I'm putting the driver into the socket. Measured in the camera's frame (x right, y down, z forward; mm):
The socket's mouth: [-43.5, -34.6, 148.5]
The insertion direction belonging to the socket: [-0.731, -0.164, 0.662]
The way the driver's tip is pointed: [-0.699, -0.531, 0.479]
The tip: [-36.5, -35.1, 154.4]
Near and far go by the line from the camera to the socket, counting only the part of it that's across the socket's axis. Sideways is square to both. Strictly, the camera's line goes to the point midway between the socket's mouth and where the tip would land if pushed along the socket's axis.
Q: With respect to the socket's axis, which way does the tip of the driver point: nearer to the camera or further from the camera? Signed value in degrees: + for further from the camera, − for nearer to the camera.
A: -3

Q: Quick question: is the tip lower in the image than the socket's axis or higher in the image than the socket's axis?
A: lower

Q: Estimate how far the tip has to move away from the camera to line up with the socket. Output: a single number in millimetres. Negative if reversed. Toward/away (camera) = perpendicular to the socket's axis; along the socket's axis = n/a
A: -9.1

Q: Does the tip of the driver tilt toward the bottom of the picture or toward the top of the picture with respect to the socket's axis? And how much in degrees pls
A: 23 degrees up
